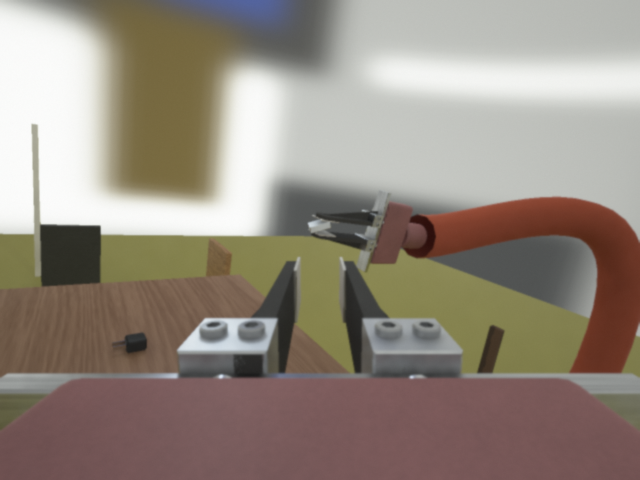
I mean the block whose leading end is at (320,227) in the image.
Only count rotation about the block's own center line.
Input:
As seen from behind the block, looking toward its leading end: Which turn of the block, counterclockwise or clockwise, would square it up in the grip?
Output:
counterclockwise
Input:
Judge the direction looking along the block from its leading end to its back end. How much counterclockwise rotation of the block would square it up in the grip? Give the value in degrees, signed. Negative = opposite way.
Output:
-29
